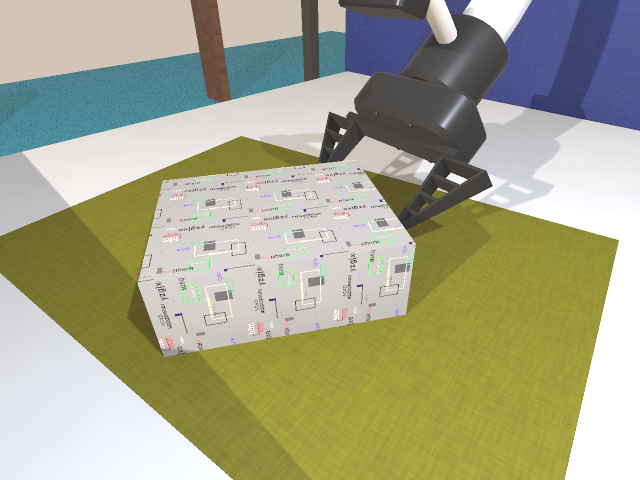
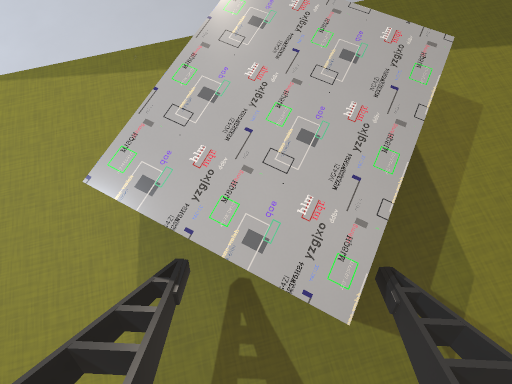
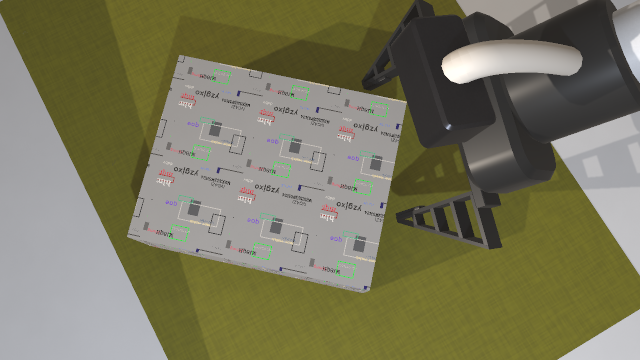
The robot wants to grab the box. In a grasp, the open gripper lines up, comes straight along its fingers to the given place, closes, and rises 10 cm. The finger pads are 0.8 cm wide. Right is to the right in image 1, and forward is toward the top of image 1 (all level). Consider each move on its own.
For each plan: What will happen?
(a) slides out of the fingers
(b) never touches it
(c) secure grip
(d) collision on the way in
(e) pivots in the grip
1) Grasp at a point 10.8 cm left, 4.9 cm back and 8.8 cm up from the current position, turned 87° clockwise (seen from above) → b
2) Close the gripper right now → a
